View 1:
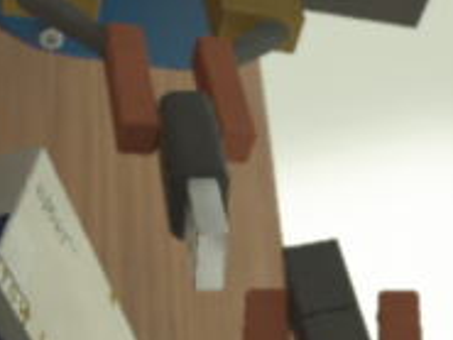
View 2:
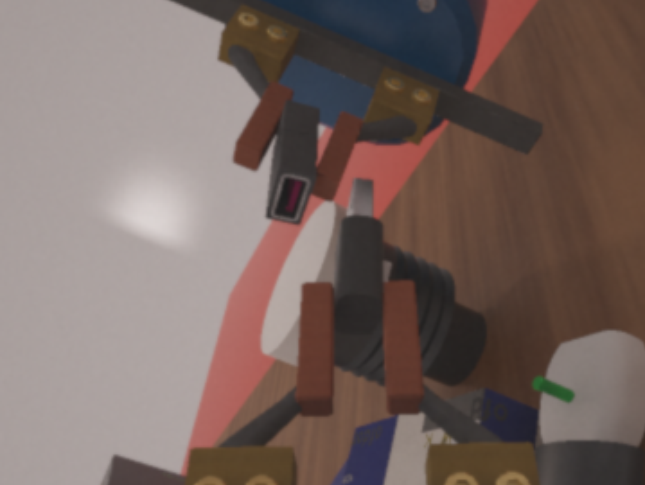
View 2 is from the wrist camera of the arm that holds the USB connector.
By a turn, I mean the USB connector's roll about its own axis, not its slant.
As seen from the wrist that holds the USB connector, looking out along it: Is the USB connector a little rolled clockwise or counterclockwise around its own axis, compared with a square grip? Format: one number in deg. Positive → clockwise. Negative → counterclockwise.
8
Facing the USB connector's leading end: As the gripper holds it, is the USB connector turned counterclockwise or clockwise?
Counterclockwise
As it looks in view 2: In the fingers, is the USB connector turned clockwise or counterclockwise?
Clockwise
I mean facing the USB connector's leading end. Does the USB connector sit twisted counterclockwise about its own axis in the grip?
Yes
